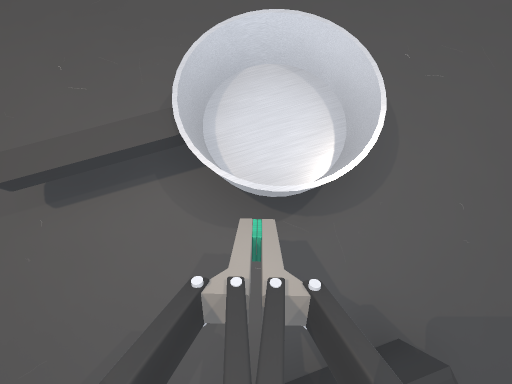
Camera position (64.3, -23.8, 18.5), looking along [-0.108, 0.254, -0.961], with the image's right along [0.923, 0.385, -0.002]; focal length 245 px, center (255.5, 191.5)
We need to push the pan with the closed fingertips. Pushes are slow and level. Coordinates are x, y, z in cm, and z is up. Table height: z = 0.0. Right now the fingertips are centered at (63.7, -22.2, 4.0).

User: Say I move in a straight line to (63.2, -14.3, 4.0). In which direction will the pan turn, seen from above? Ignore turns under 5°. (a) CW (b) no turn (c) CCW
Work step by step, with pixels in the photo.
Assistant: The push goes from (257, 230) to (295, 120).
In the photo, it goes mostly up.
The center of mass is at (264, 117). Projected to the push's height, it's at (265, 97).
The push's line passes right of the center of mass.
Pushing up, right of the center of mass, turns it counterclockwise.
Answer: c

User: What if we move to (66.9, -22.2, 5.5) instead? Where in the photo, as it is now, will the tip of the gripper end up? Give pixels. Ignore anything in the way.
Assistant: (314, 251)

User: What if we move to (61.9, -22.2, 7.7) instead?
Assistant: (221, 206)

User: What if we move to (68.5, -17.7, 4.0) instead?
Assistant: (357, 193)

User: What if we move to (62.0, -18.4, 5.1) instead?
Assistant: (255, 158)

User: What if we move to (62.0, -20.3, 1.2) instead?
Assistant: (245, 203)

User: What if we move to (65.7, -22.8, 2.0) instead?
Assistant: (282, 256)

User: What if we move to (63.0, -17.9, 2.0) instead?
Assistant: (272, 175)
